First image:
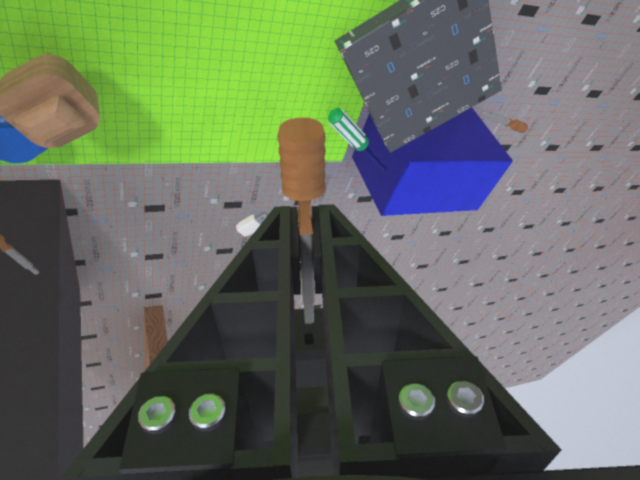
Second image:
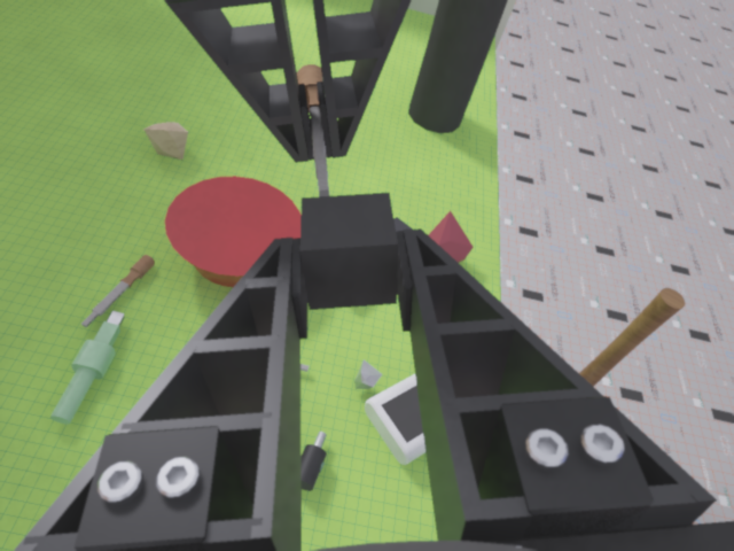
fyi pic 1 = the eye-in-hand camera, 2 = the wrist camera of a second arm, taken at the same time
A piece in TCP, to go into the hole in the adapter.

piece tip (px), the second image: (324, 195)
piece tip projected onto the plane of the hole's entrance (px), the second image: (324, 216)
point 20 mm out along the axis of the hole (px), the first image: (310, 302)
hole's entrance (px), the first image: (308, 338)
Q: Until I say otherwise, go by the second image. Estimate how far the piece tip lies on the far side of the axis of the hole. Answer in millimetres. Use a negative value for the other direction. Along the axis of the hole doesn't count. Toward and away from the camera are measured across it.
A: 2
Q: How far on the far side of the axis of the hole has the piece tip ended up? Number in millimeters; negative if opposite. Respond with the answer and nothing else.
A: 2
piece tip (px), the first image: (309, 318)
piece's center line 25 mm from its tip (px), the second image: (318, 146)
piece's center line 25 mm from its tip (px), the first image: (306, 267)
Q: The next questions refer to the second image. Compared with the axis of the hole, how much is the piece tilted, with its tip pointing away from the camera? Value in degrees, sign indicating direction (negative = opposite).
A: -1
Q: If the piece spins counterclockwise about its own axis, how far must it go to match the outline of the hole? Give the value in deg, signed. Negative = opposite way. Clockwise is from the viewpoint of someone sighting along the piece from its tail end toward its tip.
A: -1
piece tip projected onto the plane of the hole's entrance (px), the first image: (308, 333)
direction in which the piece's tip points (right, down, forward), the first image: [0.01, 0.70, 0.72]
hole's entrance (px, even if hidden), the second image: (324, 210)
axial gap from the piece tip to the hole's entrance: 9 mm
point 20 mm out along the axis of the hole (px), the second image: (323, 165)
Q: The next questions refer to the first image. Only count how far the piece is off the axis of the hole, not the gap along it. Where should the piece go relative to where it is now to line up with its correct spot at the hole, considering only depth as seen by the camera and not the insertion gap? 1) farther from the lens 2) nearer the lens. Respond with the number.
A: 2
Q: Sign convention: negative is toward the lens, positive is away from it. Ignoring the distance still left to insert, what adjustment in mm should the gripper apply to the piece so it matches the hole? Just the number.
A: -2
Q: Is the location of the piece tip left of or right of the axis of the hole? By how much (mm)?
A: 0 mm
